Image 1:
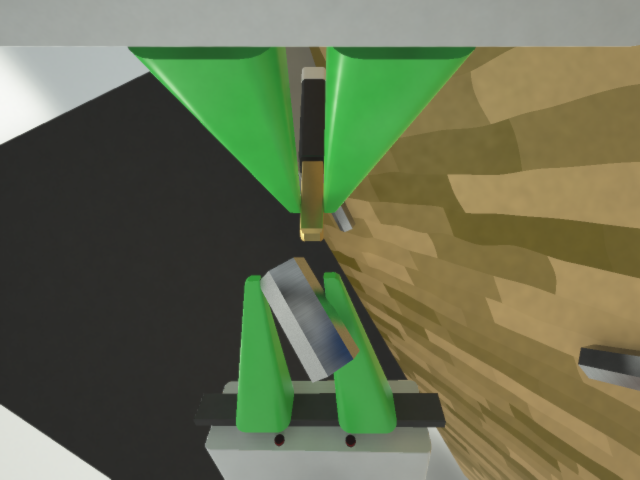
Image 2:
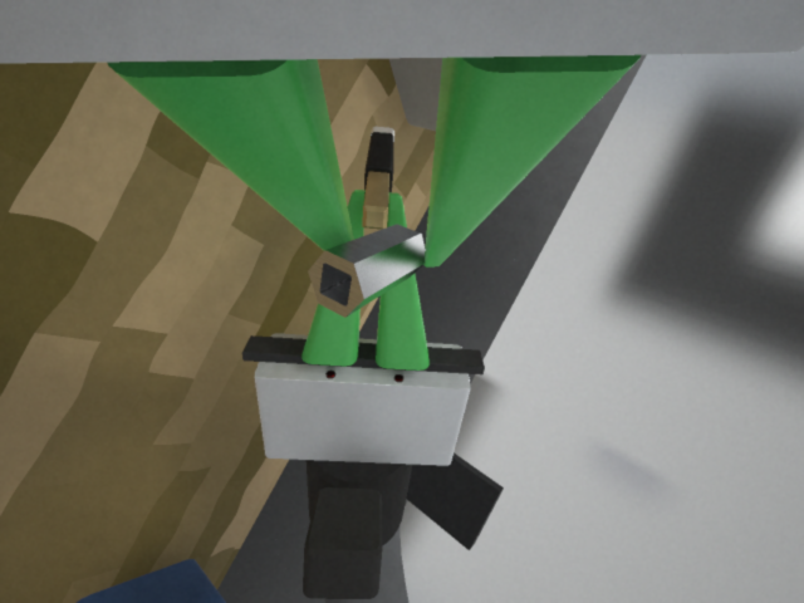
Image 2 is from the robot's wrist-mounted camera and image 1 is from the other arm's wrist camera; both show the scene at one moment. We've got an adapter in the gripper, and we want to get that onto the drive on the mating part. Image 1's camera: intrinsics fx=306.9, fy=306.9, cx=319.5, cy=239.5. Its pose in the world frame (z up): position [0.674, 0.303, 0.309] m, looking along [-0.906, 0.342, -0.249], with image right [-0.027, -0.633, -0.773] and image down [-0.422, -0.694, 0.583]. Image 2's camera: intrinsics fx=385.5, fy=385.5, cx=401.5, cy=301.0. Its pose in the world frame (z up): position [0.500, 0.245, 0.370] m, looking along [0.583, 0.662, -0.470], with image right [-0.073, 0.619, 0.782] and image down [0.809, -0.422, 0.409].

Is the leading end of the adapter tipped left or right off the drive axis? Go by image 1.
left

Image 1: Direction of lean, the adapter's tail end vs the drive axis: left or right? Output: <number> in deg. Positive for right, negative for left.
32

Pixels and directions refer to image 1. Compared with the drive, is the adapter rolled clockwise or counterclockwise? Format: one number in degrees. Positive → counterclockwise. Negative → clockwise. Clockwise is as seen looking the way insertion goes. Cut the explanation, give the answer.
-4

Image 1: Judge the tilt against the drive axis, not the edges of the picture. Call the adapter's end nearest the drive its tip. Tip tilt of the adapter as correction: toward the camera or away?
As correction, the tip should be tilted 10° away from the camera.

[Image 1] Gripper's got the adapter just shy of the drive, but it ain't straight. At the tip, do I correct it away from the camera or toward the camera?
Away

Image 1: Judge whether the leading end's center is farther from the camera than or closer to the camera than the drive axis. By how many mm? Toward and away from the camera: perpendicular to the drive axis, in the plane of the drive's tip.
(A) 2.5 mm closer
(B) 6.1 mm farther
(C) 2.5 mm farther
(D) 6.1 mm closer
A

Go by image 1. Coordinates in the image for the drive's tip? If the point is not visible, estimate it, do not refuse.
(311,237)

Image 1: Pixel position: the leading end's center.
(280,269)

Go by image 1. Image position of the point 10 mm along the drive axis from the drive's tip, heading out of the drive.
(311,259)

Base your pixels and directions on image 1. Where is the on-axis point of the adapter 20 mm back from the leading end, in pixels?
(308,316)

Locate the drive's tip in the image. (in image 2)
(374,219)

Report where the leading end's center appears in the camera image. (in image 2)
(404,250)

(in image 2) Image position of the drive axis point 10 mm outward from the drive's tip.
(373,232)

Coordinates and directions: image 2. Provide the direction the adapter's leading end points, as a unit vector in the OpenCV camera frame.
[0.49, -0.34, 0.80]

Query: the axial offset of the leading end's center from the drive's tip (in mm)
15.4

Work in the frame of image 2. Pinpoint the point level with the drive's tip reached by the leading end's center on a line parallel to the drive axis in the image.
(403,229)

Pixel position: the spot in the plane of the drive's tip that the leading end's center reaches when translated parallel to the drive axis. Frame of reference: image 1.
(283,233)

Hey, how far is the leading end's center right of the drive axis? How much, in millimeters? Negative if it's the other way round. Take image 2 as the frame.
11.1

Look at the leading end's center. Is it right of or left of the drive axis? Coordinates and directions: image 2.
right

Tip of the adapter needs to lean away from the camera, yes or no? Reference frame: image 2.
No

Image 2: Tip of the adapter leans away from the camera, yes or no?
Yes
